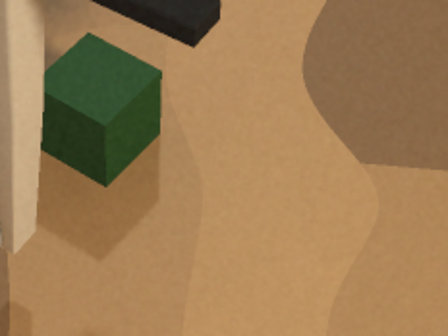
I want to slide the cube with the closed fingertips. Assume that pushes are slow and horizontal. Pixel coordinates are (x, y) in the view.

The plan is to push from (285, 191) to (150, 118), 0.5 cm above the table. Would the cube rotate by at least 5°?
Yes
